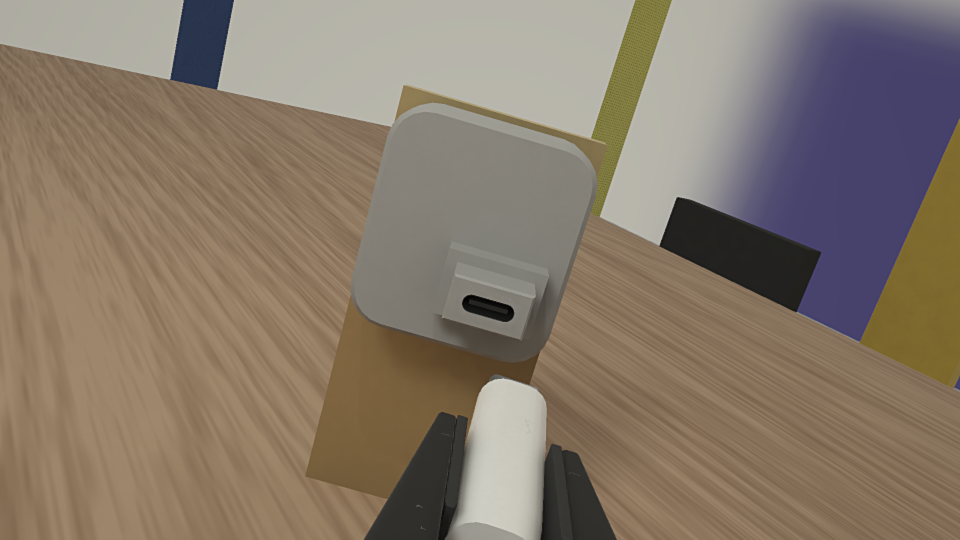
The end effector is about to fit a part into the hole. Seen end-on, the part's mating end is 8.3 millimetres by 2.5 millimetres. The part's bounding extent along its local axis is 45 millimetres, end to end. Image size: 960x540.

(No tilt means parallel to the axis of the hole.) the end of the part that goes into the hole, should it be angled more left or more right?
left
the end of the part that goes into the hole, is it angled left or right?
right
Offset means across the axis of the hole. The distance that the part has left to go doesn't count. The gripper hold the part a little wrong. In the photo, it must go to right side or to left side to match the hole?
Left side
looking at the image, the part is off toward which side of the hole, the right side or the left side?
the right side
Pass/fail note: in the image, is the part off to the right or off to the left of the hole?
Off to the right
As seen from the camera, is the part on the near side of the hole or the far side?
far
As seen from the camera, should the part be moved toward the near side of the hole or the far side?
near
